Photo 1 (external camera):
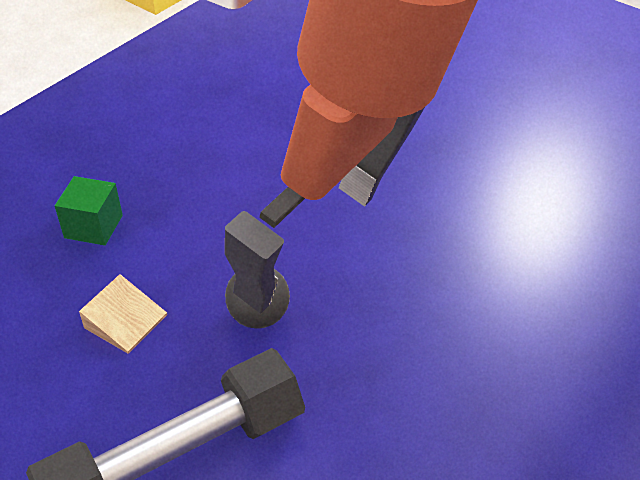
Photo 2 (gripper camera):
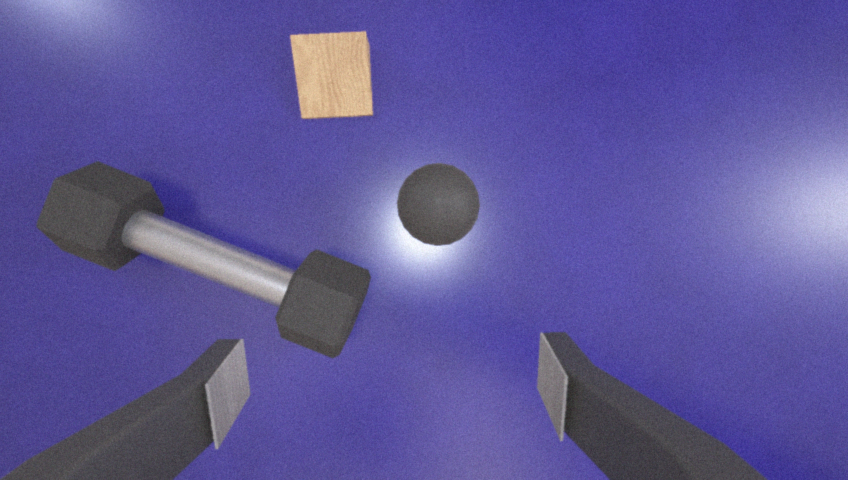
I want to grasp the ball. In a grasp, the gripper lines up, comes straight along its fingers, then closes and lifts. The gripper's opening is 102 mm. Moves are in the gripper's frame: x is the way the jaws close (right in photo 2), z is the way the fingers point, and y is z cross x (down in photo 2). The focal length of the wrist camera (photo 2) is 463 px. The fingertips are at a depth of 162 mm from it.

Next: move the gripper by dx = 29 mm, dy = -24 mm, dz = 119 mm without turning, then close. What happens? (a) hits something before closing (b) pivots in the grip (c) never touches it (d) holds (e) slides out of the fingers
d

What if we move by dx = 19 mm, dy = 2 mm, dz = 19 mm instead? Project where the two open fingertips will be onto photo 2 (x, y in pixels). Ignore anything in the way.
[313, 343] and [573, 338]

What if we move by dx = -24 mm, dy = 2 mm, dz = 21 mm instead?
[205, 344] and [464, 339]

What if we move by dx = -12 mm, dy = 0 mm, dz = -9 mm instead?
[199, 382] and [508, 376]

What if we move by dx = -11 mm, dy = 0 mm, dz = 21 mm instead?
[238, 338] and [498, 333]

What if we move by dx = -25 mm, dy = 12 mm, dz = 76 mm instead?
[252, 310] and [450, 306]

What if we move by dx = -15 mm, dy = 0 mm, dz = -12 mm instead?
[186, 387] and [501, 380]

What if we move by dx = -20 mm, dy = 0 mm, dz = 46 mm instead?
[238, 313] and [467, 308]

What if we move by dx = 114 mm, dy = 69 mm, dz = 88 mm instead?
[514, 388] and [690, 384]
